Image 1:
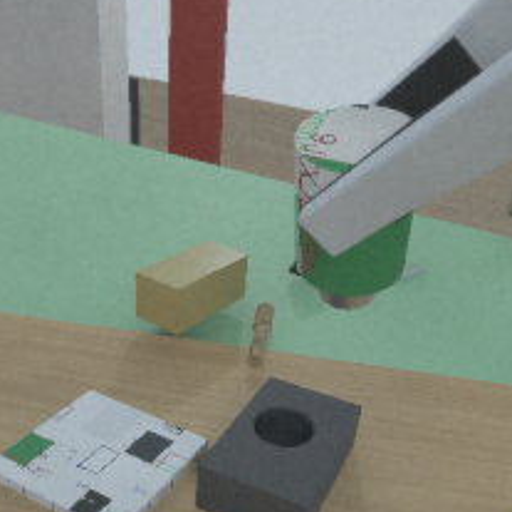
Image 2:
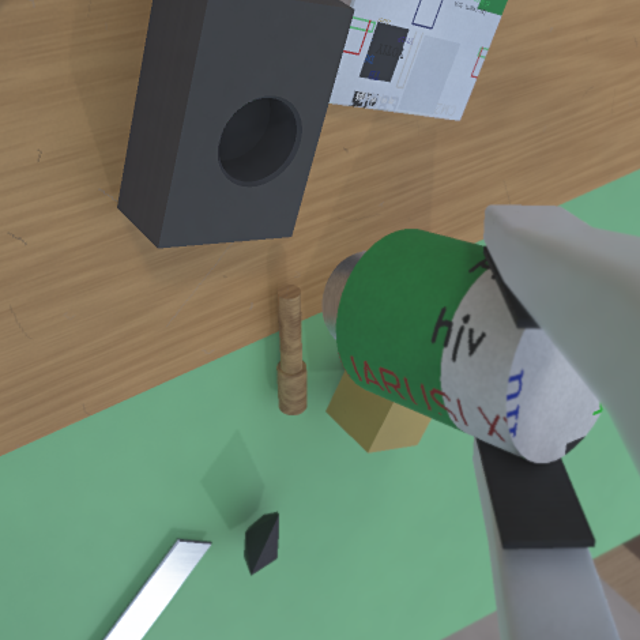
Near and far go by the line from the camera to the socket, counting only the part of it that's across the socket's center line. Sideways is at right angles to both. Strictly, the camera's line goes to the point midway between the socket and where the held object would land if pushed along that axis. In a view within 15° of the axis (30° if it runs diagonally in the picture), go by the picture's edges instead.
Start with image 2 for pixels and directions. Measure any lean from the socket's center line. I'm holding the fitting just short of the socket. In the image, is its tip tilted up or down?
Down
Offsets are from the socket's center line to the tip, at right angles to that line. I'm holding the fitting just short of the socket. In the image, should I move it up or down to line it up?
up
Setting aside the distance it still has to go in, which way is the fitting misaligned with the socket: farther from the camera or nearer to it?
Nearer
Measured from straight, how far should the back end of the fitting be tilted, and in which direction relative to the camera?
10°, away from the camera
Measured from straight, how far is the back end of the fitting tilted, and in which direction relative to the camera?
10°, toward the camera
